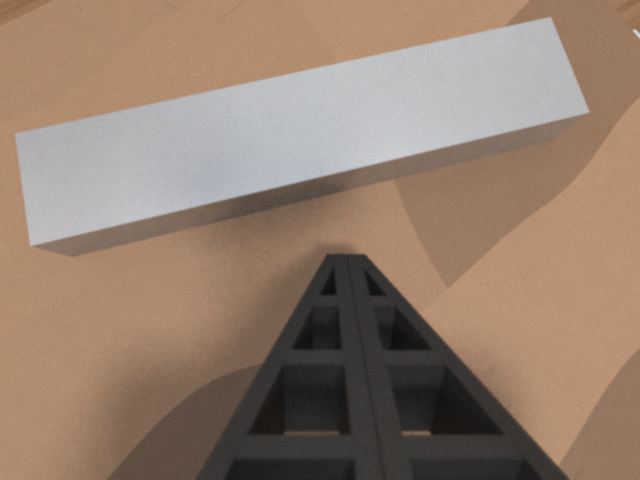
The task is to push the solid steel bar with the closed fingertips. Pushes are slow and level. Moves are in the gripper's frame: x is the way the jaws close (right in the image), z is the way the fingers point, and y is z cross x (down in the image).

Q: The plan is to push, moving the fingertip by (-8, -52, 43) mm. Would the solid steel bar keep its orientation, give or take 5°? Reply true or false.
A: false

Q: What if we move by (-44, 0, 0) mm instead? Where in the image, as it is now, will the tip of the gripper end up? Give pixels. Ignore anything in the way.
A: (178, 271)

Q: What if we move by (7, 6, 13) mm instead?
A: (363, 267)
